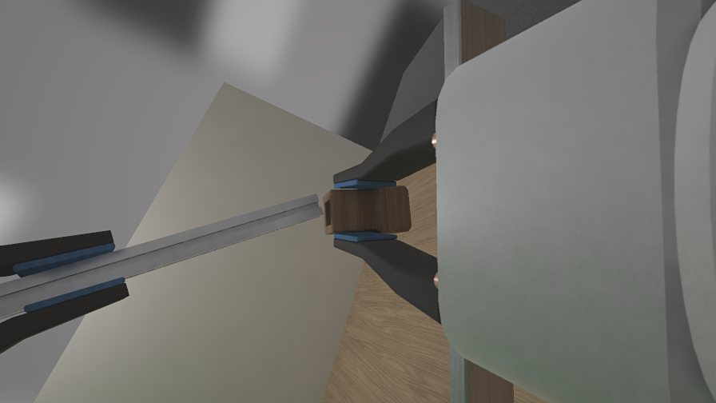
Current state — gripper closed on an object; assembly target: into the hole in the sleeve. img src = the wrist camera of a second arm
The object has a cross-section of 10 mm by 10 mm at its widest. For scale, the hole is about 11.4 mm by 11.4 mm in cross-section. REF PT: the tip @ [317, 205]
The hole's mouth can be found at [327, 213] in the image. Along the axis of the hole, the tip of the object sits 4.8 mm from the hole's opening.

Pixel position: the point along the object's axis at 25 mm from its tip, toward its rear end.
[264, 221]
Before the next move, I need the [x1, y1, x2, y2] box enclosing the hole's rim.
[324, 199, 330, 226]
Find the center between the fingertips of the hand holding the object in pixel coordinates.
[116, 266]
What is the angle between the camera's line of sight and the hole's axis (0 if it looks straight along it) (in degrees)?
78
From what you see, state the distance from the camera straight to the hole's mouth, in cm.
14.8 cm
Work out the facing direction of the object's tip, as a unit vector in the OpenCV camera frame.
[0.86, -0.27, 0.43]
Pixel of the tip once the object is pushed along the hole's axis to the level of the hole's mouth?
[327, 205]
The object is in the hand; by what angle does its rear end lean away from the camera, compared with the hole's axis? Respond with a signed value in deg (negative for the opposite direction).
-8
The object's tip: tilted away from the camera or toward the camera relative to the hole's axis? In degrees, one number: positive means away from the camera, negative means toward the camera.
+8
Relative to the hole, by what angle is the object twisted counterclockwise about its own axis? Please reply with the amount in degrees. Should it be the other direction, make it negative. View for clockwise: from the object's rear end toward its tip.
+2
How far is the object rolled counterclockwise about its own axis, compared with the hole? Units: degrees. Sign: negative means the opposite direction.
+2
